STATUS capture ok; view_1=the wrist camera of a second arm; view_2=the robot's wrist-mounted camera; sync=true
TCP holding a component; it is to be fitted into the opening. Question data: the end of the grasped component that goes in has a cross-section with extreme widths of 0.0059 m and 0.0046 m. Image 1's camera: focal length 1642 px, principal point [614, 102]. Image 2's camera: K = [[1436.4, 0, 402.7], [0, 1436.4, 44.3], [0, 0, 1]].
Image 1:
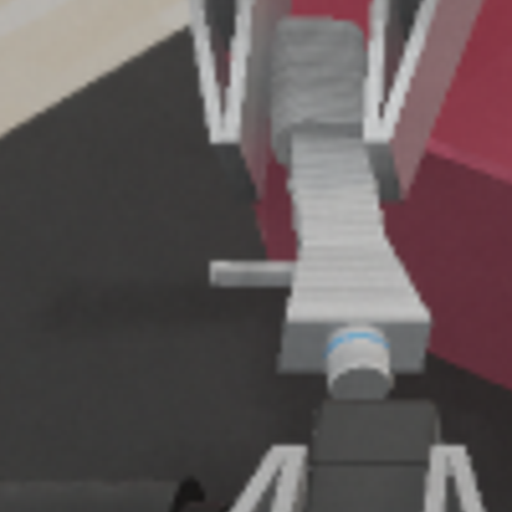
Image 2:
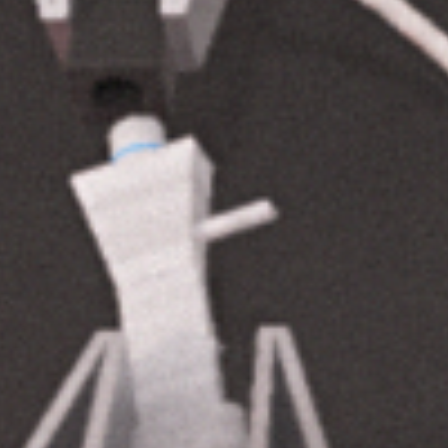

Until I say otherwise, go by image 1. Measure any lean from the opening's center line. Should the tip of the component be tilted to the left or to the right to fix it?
The tip should be tilted to the left.
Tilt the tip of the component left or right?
Left
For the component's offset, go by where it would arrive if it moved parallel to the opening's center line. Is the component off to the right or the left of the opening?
It's off to the left.
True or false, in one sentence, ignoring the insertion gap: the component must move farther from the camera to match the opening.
False, it must not move farther from the camera.
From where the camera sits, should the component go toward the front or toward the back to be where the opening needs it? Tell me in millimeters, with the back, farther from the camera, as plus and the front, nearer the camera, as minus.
-1 mm
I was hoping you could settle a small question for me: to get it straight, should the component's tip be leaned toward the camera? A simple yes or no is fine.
No
